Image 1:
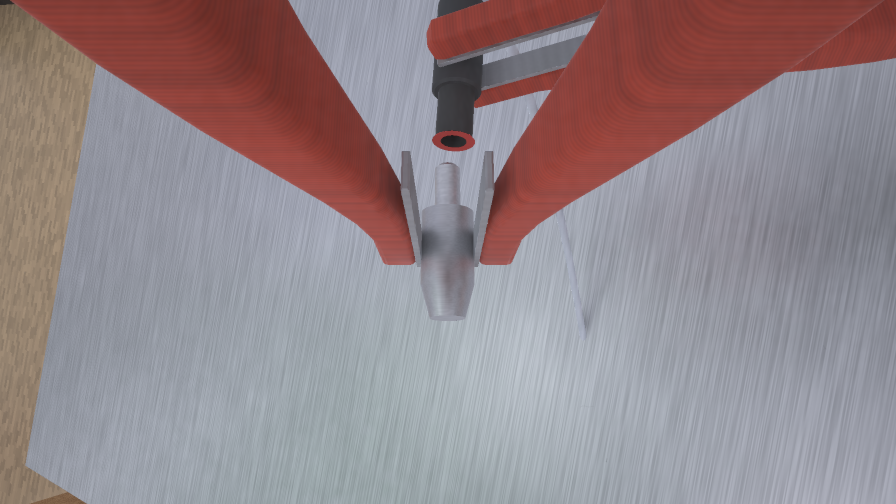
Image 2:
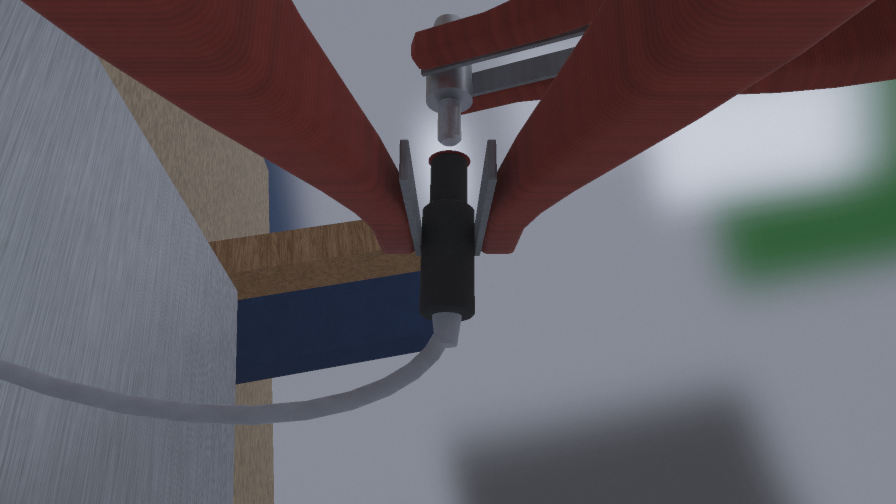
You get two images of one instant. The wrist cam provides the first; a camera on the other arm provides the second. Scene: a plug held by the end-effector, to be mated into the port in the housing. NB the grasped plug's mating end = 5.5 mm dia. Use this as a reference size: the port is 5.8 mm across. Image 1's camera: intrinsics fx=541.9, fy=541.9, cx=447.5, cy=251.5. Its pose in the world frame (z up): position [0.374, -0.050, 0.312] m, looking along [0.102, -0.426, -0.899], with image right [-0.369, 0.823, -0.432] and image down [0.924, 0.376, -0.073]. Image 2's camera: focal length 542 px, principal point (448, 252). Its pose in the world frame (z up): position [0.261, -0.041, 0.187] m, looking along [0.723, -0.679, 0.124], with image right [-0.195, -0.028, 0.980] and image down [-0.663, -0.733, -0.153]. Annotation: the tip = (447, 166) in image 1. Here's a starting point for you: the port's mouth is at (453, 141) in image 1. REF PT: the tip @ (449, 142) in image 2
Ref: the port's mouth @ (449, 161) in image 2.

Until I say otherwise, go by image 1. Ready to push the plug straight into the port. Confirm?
No. Swing the plug's back end 3° to the left, pivoting on its tip. Shift the plug 0.10 cm to the right. Then slide it straight in.
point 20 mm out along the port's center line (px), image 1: (448, 226)
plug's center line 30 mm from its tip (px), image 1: (447, 301)
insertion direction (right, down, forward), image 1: [0.06, -0.96, 0.28]
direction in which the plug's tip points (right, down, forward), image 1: [0.00, -0.96, 0.28]
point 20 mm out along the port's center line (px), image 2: (450, 89)
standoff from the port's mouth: 0.58 cm
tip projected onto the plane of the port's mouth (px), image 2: (449, 164)
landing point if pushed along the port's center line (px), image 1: (449, 142)

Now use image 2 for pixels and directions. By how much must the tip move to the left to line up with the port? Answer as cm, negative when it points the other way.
0.00
